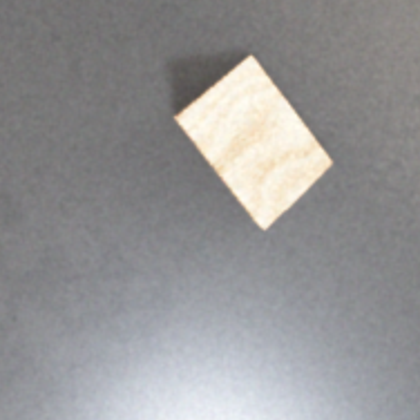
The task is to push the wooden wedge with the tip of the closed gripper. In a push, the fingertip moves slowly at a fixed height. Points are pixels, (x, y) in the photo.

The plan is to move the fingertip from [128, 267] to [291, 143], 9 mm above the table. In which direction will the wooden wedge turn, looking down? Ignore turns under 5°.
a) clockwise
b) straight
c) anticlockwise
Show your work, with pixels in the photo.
In the photo, it goes mostly right.
The center of mass is at [245, 148].
The push's line passes below the center of mass.
Pushing right, below the center of mass, turns it counterclockwise.
Answer: c
